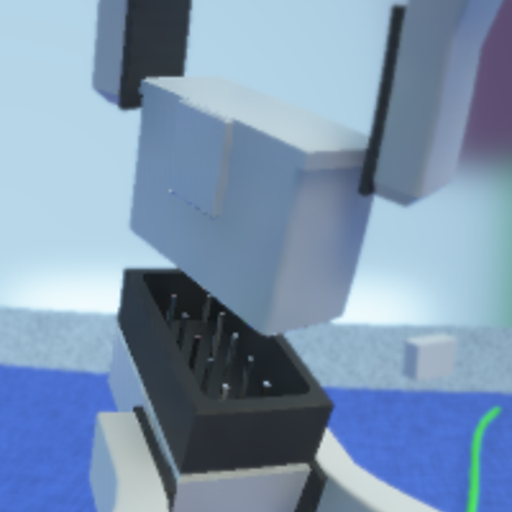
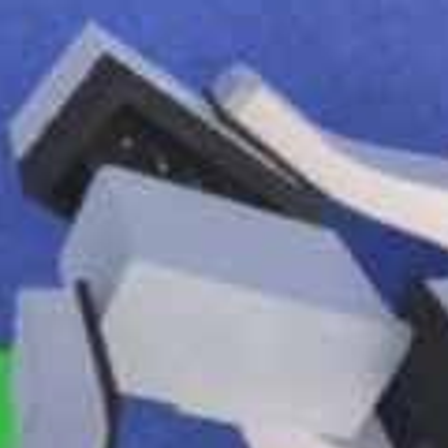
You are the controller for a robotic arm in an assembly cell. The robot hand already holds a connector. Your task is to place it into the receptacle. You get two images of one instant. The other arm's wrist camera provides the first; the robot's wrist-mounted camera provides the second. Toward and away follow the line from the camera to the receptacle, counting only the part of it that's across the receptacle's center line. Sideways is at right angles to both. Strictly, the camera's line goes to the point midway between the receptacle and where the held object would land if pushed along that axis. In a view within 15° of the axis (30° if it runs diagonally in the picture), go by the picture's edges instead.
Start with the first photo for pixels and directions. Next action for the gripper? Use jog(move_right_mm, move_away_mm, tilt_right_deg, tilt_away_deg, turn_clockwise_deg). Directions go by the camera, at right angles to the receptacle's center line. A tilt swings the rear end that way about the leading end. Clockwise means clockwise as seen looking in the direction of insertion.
jog(0.2, 0.1, 0, 0, 16)

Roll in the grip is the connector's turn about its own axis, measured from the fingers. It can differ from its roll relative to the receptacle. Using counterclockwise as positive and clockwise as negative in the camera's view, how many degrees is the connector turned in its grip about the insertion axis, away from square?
-17°

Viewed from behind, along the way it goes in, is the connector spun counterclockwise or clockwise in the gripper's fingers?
clockwise
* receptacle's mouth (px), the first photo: (218, 326)
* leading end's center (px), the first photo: (229, 269)
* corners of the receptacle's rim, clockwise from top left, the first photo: (139, 272), (226, 272), (314, 393), (206, 401)
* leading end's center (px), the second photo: (201, 249)
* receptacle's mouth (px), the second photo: (185, 213)
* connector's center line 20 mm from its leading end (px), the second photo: (246, 344)
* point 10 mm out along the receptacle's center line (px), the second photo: (204, 251)
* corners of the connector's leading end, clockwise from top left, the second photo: (100, 161), (339, 232), (288, 326), (54, 265)
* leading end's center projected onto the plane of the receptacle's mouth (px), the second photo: (184, 214)
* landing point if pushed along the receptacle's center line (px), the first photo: (217, 326)
